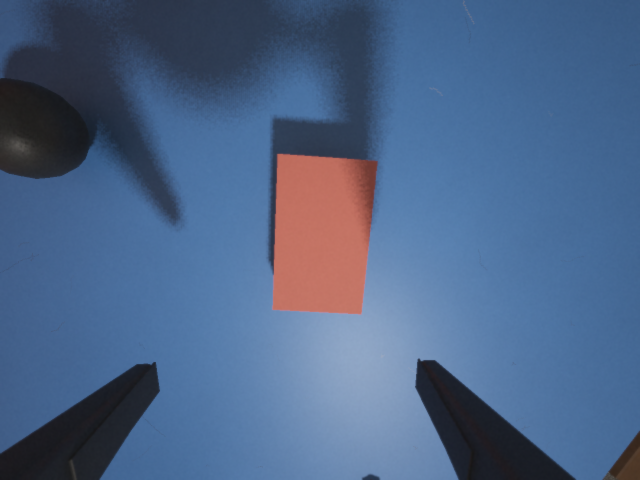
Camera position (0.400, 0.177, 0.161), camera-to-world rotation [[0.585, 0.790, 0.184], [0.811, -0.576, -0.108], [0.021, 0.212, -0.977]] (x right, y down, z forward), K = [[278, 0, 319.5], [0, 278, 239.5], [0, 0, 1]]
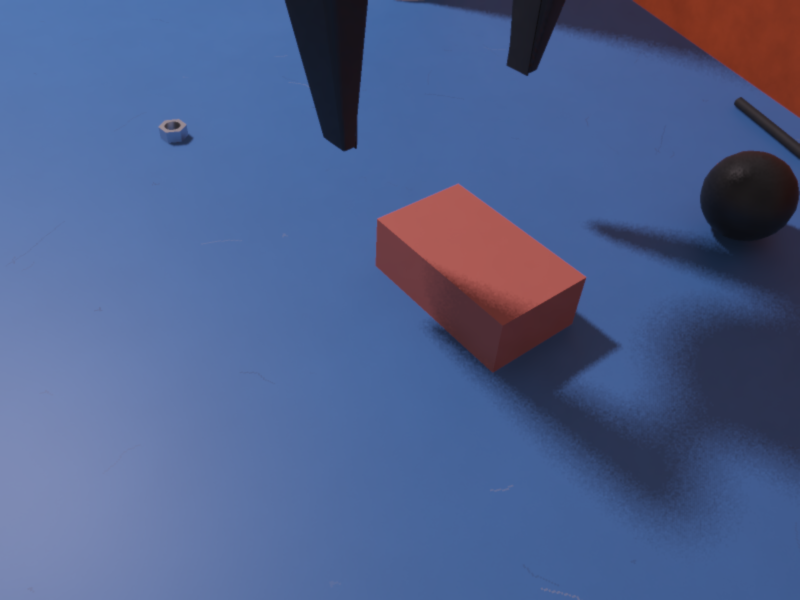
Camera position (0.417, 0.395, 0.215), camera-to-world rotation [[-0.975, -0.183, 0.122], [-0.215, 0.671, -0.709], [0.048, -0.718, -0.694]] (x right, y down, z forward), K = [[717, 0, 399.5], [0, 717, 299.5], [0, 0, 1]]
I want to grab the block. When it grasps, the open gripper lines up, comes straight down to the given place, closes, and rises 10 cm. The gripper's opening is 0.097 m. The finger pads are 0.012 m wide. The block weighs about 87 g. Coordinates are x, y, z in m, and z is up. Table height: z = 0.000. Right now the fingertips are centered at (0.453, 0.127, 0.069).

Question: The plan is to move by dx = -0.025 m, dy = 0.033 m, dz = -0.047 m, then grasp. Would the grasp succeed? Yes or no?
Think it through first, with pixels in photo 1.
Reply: Open fingertips: (221, 244) and (411, 243)
Their height above the table: 0.022 m
Way in: clear.
The fingers overlap it by 0.005 m from their tips.
Width at the pads: 0.046 m
Once gripped, the pads press on it head-on.
Weight: about 87 g
Center of mass: (321, 234), 0.004 m horizontally from the middle of where it's gripped
The pads can hold that.
Answer: Yes

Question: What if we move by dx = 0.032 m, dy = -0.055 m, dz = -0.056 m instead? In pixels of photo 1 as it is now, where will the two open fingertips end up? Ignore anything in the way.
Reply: (177, 396) and (335, 394)

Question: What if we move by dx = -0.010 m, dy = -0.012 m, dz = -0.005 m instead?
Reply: (124, 365) and (373, 362)

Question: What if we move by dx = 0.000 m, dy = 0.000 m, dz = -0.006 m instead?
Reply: (167, 365) and (410, 362)
